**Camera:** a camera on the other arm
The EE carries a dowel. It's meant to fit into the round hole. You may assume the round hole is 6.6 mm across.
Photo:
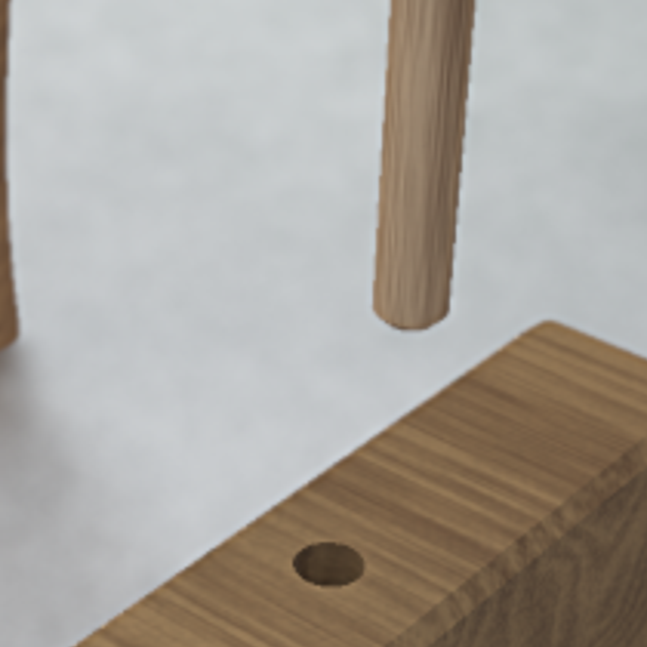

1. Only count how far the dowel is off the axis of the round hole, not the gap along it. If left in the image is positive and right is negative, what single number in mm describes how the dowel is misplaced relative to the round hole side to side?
-5.5 mm
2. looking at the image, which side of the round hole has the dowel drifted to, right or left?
right
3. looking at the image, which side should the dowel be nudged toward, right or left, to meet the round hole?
left
